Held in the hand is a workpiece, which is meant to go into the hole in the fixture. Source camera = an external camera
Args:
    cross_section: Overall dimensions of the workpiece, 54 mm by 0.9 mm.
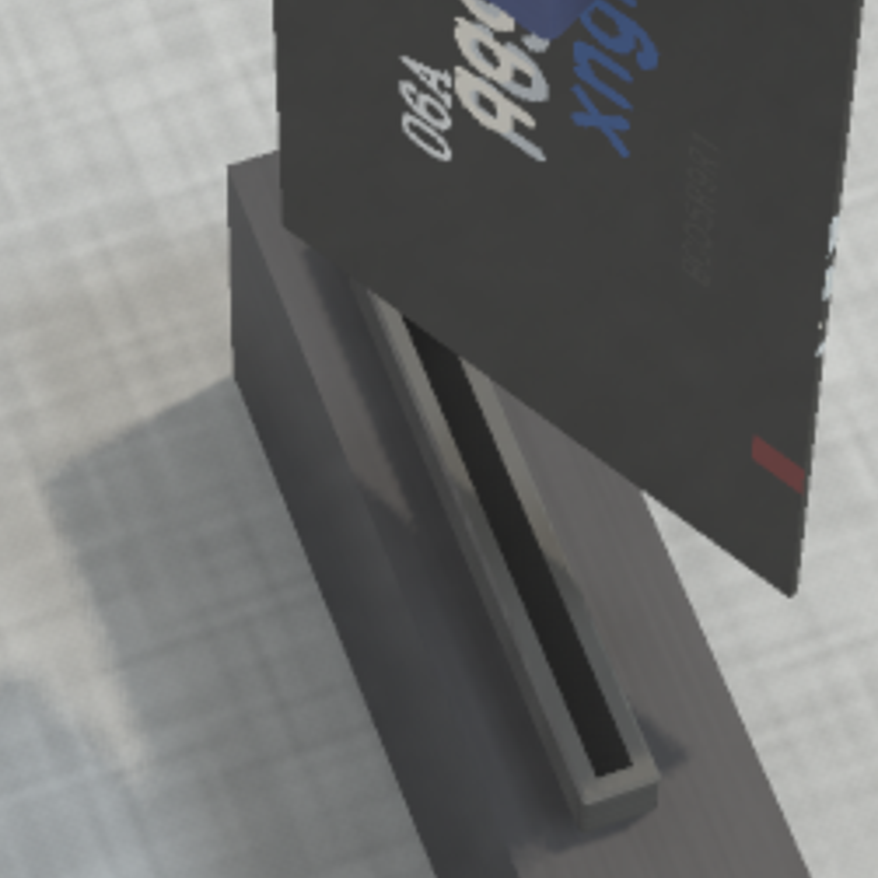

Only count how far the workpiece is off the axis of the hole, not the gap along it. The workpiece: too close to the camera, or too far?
Too far
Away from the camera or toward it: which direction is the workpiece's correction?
Toward the camera.
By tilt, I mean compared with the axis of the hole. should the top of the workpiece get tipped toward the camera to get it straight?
yes
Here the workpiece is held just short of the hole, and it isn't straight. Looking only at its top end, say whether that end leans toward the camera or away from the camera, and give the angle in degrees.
Away from the camera, 3.0°
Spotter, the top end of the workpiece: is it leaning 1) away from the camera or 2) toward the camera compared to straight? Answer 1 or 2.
1
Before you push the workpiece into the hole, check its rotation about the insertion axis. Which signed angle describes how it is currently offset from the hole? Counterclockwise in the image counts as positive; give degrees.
+28.4°
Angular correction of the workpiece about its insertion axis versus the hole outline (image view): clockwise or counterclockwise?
clockwise
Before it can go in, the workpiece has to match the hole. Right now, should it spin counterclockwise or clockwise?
clockwise
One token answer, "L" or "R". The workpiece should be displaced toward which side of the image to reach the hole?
L
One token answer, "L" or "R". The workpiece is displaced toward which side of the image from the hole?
R
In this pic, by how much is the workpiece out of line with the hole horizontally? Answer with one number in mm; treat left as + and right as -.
-3 mm
